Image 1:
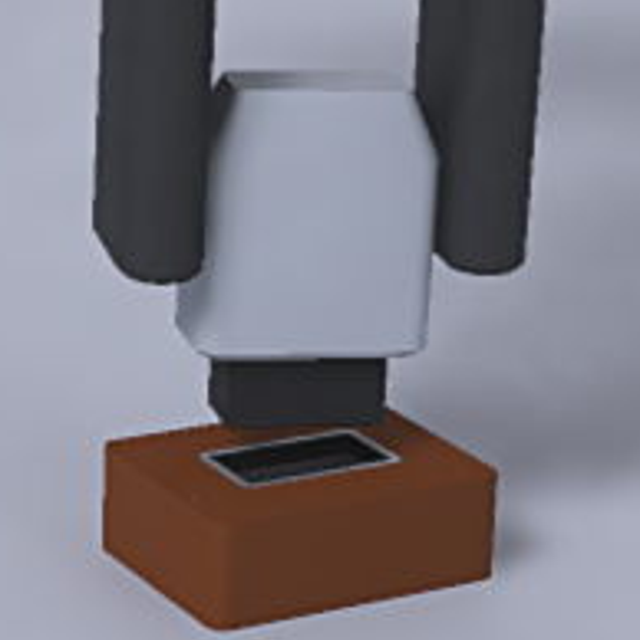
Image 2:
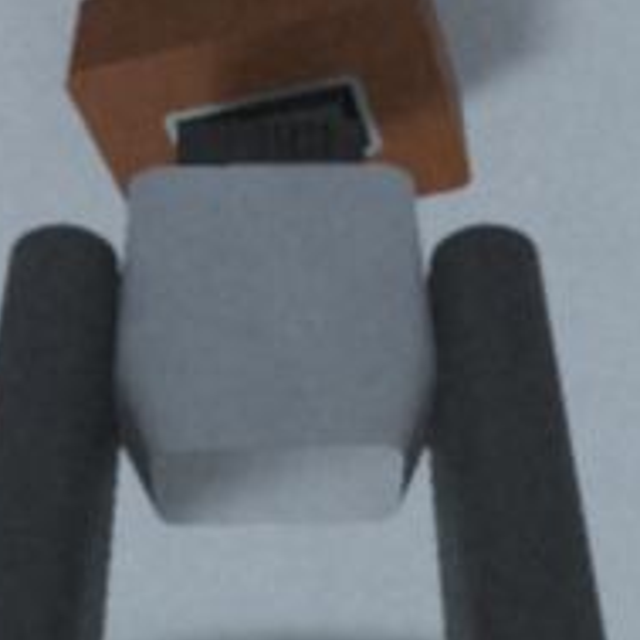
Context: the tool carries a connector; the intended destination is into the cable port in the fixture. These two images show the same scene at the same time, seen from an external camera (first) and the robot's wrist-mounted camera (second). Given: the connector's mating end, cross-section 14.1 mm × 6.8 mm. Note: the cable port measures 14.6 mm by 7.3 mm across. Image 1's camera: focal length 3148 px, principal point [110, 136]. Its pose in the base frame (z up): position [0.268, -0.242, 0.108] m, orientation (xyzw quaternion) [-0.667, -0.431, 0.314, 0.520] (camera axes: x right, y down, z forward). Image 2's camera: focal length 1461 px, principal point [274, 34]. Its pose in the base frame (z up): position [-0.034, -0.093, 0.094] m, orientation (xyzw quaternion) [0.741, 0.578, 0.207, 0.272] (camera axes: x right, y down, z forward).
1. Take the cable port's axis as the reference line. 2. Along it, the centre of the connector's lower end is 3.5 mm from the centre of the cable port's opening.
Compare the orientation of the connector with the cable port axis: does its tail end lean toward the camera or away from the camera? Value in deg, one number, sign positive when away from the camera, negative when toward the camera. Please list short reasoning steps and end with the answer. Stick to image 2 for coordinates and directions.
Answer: If it were straight, the connector would be seen about 45° from end-on
It's seen about 43° from end-on
Its tail end leans 45 - 43 = 2° toward the camera, so its tip points away from the camera
So: -2
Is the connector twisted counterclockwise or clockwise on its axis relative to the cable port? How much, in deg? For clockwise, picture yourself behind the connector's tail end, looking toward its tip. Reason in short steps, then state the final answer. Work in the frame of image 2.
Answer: Across its tip, its midline runs from [179, 152] to [360, 150]
Matched to the cable port, that would run from [184, 171] to [357, 130]
So it's rolled about 17° clockwise
So: 17 degrees clockwise
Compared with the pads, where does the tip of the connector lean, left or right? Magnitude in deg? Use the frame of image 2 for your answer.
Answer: 1 degree left
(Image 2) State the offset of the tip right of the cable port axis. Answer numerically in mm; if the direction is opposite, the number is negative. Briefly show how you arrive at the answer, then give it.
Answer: Tip at [270, 151], cable port at [273, 133]
Gap along the axis ≈ 3.5 mm
Pushed straight in, it lands at [270, 120]
Its miss has a component of 3.5 px left
Scale that way ≈ 12.52 px/mm
Offset = 3.5 / 12.52 = 0.3 mm
So: -0.3
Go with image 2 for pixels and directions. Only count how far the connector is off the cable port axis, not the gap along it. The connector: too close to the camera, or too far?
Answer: Too close
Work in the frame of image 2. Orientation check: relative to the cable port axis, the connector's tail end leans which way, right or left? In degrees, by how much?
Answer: 1 degree right
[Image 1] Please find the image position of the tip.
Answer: [294, 415]
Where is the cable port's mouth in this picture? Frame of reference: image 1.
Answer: [299, 458]
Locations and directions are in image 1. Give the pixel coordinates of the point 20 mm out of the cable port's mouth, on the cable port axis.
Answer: [310, 239]
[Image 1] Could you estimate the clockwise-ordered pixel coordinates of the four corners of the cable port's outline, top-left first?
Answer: [206, 456], [348, 432], [393, 459], [248, 484]
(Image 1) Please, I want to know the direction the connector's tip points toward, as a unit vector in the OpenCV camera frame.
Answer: [-0.05, 0.97, 0.23]
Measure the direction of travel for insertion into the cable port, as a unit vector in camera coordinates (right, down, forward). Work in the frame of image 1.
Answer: [-0.03, 0.96, 0.26]
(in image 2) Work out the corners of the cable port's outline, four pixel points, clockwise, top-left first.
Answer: [172, 120], [349, 81], [373, 146], [202, 182]
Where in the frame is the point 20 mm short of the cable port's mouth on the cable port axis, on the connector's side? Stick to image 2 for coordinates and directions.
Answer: [271, 333]
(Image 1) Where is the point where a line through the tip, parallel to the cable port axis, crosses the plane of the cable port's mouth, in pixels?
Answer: [292, 452]
